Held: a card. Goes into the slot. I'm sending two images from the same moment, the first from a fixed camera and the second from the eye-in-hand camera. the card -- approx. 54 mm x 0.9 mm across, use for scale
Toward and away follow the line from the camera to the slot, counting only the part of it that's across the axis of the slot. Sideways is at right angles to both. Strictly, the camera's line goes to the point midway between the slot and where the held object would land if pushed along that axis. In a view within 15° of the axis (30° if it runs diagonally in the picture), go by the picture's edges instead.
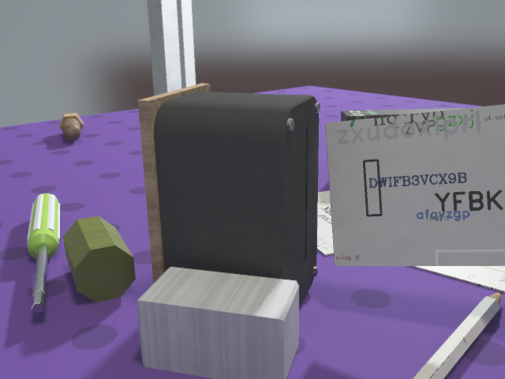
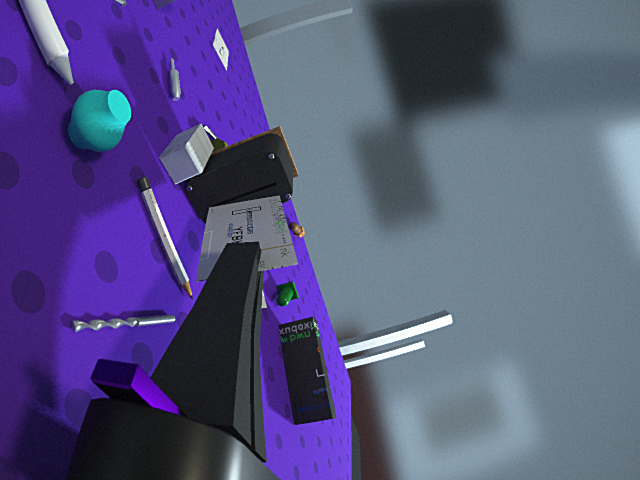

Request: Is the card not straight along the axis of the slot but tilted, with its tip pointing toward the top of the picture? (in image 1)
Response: No
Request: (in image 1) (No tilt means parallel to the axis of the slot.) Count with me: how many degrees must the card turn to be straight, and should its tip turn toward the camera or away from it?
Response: 3 degrees, toward the camera.
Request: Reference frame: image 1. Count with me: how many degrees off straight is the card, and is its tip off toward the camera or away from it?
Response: 3 degrees, away from the camera.
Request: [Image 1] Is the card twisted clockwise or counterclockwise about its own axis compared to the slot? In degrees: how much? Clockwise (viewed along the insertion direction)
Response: Clockwise, 15 degrees
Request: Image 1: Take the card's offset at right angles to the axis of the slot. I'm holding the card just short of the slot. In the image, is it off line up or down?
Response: up
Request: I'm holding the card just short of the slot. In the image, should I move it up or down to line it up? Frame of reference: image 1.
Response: down
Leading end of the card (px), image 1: (330, 194)
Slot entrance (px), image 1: (306, 197)
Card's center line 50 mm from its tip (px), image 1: (471, 187)
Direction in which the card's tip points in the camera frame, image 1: [-0.92, 0.06, 0.39]
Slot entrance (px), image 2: (242, 195)
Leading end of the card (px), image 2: (244, 201)
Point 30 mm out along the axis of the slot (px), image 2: (236, 215)
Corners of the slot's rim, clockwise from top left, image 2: (211, 205), (275, 182), (276, 185), (212, 208)
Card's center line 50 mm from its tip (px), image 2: (244, 236)
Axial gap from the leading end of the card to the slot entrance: 8.8 mm
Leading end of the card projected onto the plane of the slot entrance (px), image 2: (245, 196)
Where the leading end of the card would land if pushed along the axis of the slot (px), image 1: (307, 192)
